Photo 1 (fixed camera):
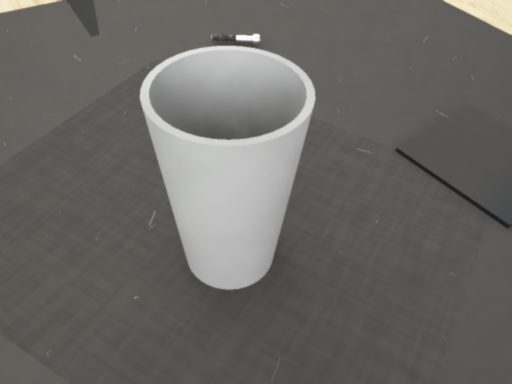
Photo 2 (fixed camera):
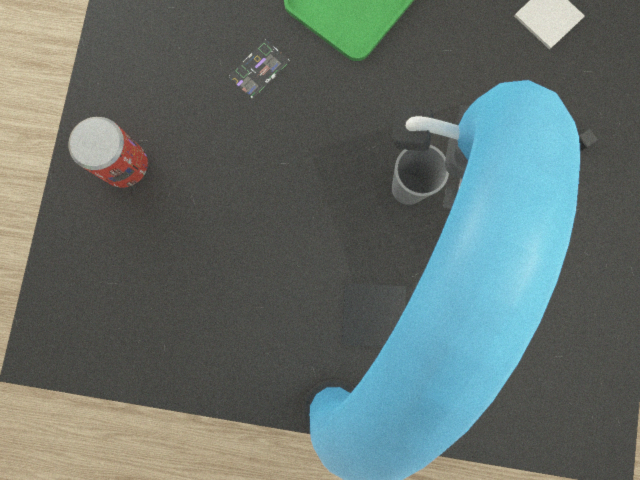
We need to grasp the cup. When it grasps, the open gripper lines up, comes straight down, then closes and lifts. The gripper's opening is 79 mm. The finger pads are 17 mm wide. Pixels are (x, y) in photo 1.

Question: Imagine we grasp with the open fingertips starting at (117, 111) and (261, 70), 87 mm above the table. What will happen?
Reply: It slips out as the fingers close.
